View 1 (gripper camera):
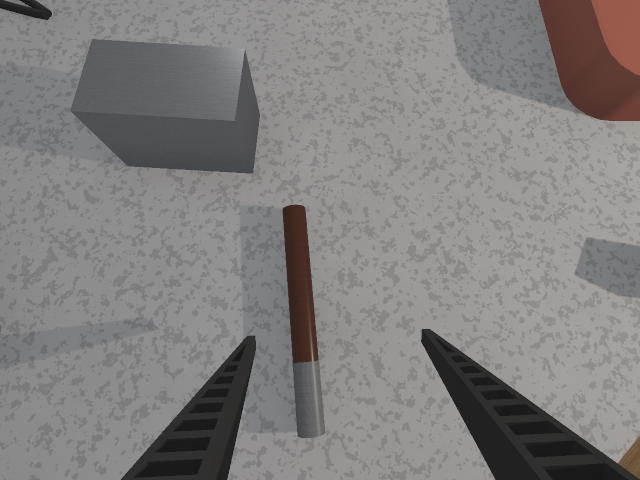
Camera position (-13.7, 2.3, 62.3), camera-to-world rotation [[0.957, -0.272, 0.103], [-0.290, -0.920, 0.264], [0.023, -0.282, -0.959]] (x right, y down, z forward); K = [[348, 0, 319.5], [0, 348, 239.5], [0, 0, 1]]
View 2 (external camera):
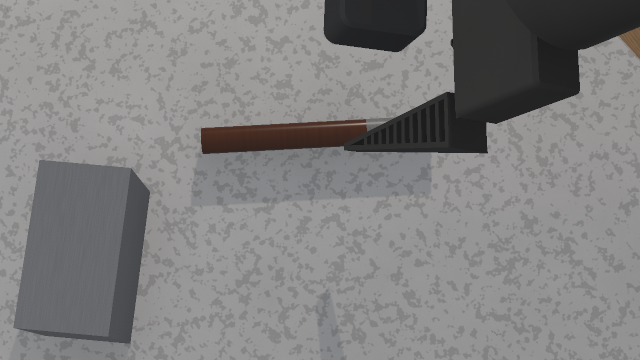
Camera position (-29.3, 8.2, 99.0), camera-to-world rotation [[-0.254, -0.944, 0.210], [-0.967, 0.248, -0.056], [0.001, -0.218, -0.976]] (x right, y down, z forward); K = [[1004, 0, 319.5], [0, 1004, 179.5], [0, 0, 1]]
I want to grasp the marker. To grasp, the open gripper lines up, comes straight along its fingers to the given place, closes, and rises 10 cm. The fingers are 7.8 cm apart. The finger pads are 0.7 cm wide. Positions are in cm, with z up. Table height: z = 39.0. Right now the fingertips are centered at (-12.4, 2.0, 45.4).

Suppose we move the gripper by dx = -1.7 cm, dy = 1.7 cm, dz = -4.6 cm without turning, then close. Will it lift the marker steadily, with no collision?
No.

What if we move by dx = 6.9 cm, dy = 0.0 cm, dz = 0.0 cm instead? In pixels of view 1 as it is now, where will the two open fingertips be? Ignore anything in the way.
(393, 299) and (550, 293)
